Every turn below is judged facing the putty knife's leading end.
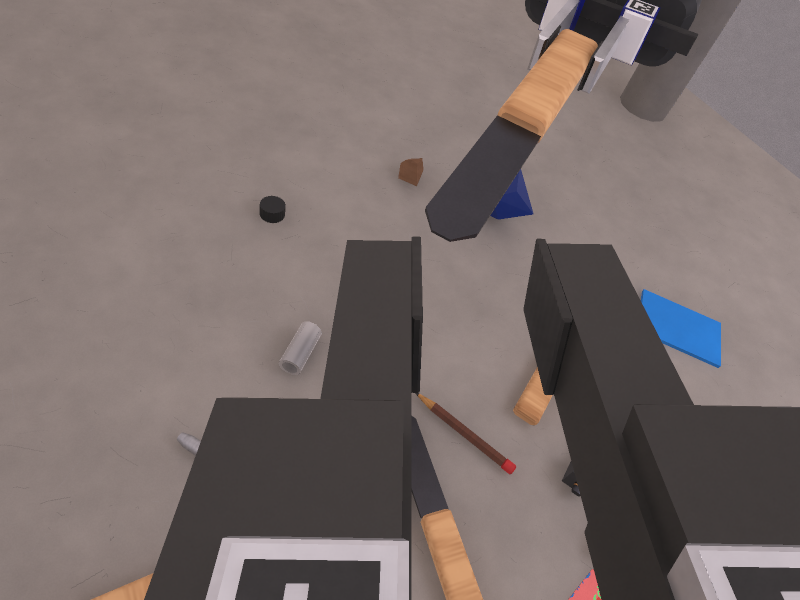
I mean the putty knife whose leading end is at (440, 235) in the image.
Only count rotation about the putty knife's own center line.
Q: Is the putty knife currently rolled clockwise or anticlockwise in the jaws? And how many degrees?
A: clockwise, 3°
